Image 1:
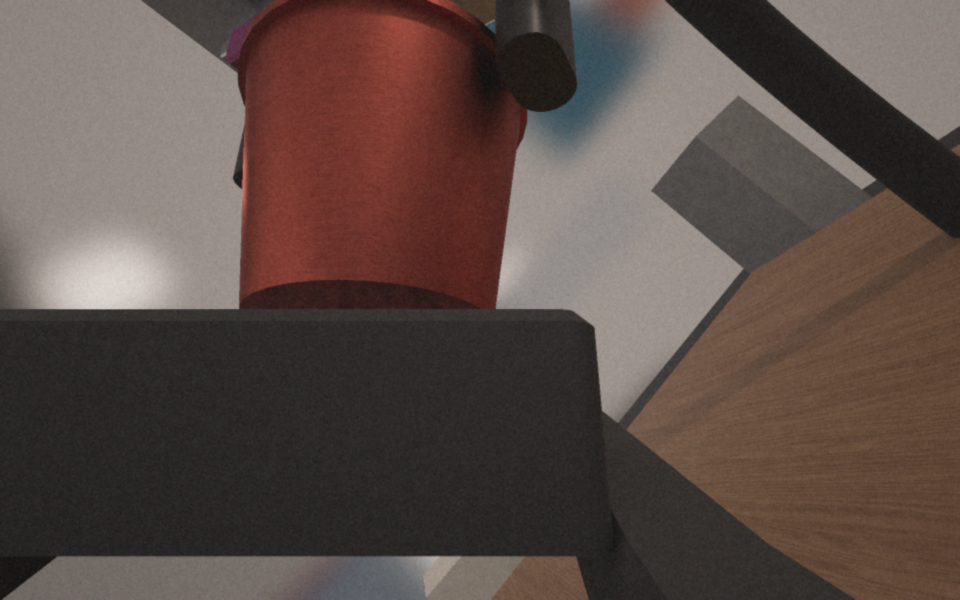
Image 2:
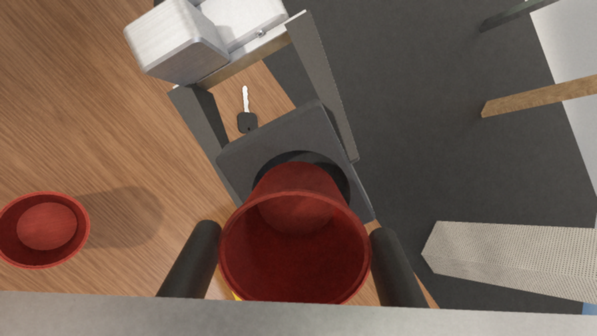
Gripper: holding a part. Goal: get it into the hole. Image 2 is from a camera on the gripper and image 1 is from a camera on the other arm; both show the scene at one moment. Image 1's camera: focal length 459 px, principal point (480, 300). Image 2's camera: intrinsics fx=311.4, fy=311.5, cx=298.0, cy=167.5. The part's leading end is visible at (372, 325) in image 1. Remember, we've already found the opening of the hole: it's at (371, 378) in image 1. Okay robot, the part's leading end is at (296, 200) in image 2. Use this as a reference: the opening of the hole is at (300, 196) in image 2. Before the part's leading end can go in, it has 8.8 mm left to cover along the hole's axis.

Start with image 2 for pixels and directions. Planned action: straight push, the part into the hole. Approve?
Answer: Yes. It's lined up and straight, so slide it straight in.
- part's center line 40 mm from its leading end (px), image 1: (388, 141)
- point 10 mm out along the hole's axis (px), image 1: (375, 325)
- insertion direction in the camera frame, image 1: [0.00, 0.94, -0.34]
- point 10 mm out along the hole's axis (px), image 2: (300, 206)
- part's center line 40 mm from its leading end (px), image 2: (294, 248)
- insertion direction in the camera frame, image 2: [0.02, -0.39, 0.92]
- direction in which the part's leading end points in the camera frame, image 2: [0.02, -0.39, 0.92]
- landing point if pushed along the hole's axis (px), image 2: (297, 192)
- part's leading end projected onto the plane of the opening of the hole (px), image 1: (368, 375)
